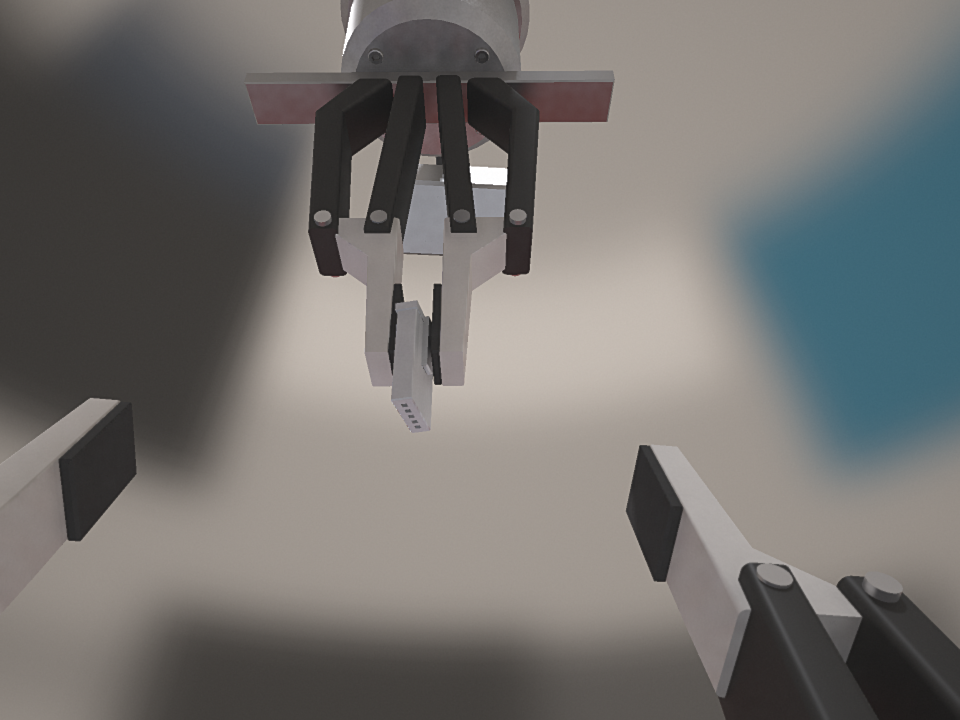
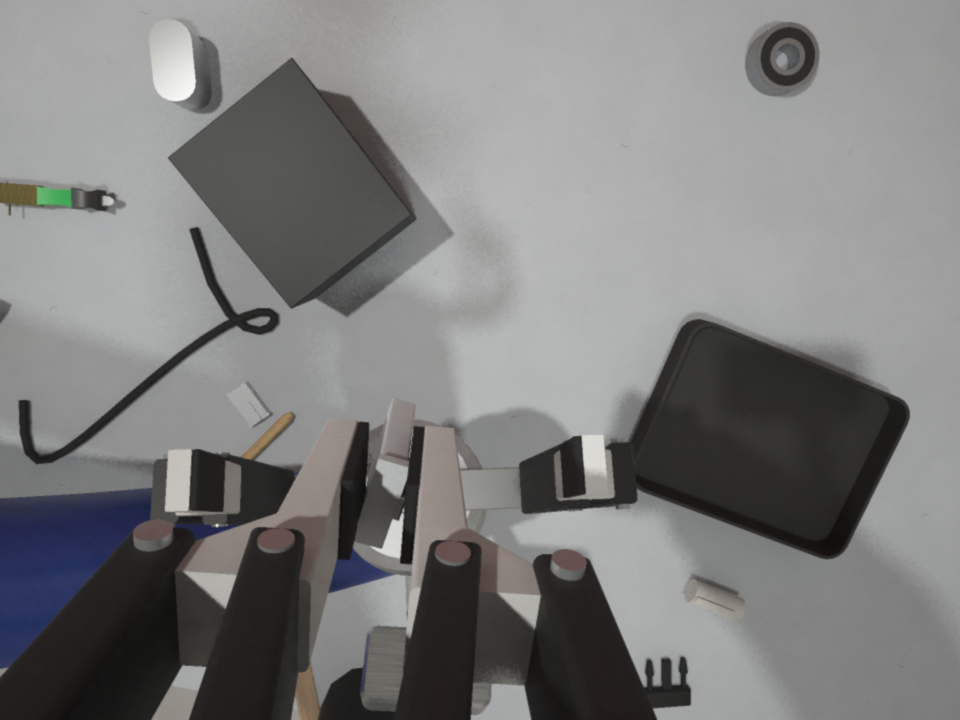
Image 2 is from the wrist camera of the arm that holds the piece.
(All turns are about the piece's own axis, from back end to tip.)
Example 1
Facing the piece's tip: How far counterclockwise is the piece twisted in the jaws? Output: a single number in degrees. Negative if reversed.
13
